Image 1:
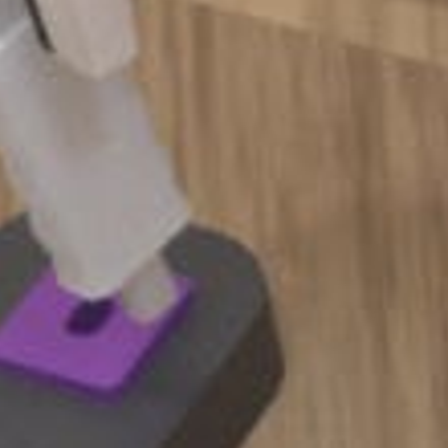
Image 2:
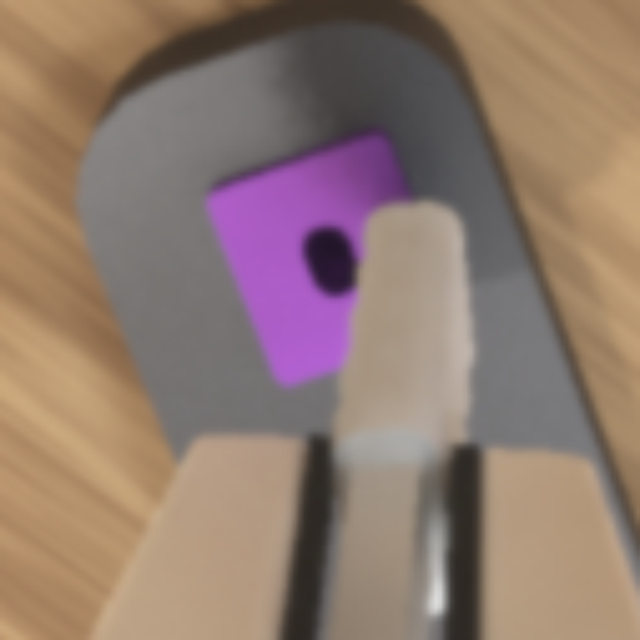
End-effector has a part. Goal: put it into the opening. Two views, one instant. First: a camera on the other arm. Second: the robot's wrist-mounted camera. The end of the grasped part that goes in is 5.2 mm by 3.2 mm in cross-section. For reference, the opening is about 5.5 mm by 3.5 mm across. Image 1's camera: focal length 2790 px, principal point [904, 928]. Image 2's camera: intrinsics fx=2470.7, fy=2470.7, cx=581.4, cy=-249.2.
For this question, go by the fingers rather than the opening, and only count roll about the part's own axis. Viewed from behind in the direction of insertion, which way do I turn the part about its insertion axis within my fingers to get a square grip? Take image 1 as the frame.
Clockwise

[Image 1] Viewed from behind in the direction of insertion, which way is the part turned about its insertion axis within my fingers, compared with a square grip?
Anticlockwise

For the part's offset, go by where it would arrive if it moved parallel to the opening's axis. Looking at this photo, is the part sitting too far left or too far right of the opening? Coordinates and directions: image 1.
It's sitting too far right.

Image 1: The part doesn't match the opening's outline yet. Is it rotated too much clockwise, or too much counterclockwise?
It's rotated too much clockwise.

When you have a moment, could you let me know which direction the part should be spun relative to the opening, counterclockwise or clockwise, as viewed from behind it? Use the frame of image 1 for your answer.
Counterclockwise

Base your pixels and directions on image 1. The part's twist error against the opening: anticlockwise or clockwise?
The twist error is clockwise.

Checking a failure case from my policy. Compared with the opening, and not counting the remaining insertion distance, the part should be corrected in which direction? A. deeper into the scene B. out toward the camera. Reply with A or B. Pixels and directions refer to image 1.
A

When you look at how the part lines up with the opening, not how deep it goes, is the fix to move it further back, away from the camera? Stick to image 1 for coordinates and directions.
Yes

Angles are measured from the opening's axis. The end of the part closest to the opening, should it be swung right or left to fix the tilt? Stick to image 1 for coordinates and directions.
It should be swung left.

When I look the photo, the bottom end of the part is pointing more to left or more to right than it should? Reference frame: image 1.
right

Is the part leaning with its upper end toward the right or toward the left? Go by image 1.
Its upper end is leaning toward the left.
